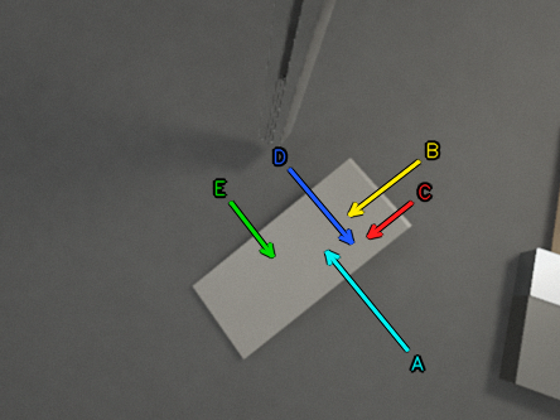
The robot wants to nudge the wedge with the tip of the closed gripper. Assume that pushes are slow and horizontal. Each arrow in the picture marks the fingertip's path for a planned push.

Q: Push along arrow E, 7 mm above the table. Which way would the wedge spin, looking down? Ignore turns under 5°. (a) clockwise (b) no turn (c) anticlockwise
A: c
